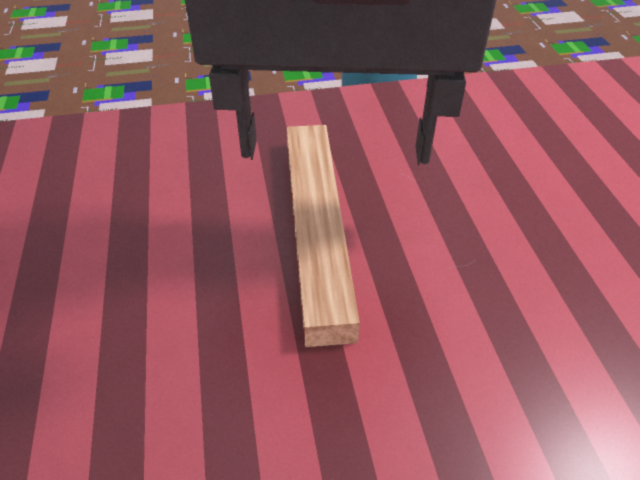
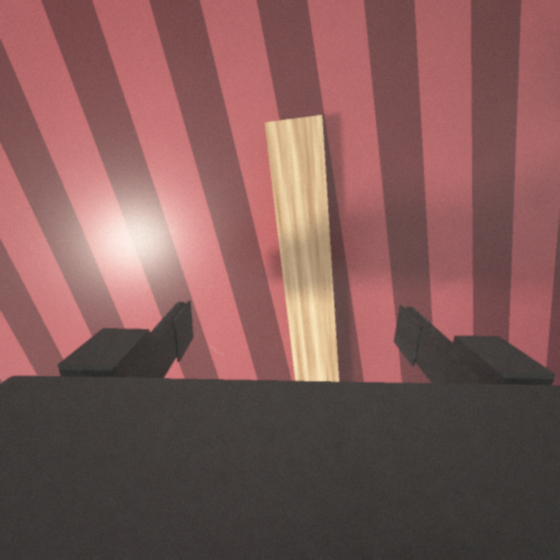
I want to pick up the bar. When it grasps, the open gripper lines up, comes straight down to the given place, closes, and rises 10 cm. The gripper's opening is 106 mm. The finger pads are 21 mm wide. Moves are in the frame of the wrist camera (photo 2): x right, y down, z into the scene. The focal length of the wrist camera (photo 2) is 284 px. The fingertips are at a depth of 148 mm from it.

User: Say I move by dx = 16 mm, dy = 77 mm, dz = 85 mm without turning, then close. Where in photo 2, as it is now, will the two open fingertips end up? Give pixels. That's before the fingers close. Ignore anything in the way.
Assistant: (244, 398) and (373, 401)

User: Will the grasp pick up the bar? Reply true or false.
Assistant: true
